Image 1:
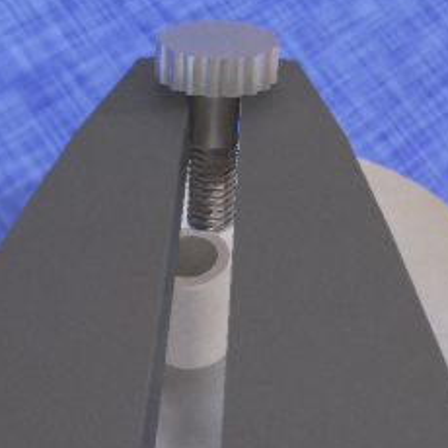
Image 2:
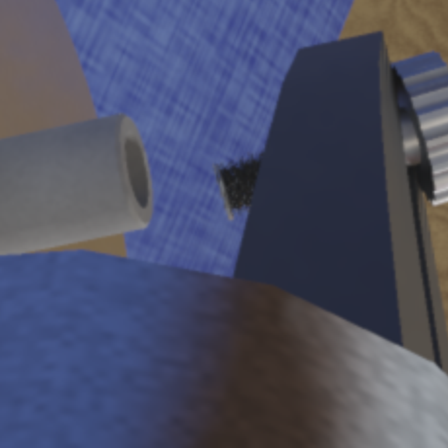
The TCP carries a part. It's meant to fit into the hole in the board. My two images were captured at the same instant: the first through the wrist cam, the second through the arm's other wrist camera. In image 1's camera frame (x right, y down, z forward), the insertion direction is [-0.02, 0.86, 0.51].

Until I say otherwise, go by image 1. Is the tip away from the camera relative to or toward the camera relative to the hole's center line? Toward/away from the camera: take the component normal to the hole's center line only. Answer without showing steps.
toward

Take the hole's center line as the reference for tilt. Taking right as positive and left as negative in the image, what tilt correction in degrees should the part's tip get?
3°

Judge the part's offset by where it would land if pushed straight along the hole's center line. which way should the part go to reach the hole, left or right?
left

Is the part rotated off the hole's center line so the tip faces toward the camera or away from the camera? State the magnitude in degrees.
toward, 13°

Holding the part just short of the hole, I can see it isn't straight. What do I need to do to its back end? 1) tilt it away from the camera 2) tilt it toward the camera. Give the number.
2
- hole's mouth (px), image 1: [188, 255]
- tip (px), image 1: [210, 222]
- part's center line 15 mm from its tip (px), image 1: [215, 109]
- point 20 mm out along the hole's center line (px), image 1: [183, 131]
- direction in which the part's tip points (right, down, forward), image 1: [-0.06, 0.95, 0.30]
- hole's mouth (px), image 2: [137, 169]
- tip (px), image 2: [220, 192]
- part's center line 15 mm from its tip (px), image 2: [368, 147]
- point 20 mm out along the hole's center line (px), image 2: [337, 127]
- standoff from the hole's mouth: 8 mm
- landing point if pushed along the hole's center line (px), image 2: [143, 208]
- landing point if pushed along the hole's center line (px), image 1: [211, 268]
